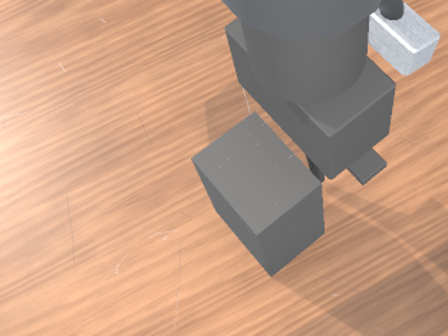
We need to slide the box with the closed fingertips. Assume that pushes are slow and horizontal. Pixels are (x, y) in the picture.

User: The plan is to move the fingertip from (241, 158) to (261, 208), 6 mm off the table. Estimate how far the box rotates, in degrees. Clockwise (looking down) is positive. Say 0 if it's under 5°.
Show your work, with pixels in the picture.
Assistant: In the picture, it goes mostly down.
The center of mass is at (263, 198). Projected to the push's height, it's at (269, 219).
The push's line passes through the center of mass.
Pushing down, through the center of mass, slides it with almost no turn.
Answer: 0
